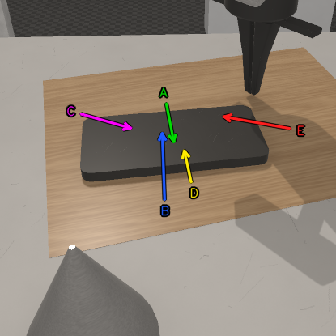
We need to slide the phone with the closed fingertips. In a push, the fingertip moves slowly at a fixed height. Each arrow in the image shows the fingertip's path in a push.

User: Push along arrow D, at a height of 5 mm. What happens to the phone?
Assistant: It slides, and turns counterclockwise by about 10° (seen from above).
